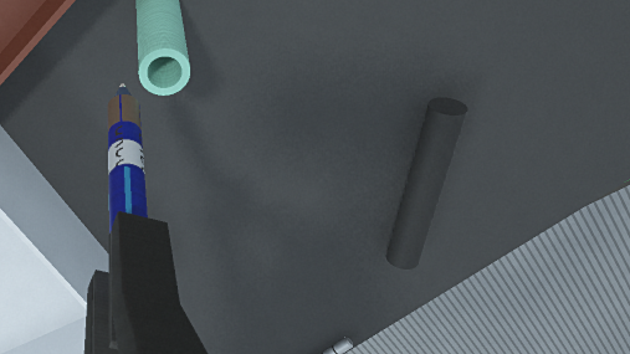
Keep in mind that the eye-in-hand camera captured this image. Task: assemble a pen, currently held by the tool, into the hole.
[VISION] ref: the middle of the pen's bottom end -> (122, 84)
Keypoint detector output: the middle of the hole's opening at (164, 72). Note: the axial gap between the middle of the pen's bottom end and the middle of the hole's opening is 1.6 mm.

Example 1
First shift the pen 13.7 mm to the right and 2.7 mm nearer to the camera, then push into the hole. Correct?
Not yet. Swing the pen's back end 6.2 degrees nearer to the camera, pivoting on its leading end. Then make that move, and slide it straight in.
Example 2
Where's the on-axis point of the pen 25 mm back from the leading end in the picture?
(124, 132)
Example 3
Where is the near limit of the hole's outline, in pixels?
(164, 56)
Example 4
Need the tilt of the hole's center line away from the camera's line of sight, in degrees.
26.8 degrees
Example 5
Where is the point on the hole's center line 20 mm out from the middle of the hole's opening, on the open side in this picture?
(167, 102)
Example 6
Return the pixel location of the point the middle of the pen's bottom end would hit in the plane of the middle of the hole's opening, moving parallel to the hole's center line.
(122, 82)
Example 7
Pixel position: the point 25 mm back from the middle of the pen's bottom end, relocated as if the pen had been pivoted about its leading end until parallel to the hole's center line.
(122, 124)
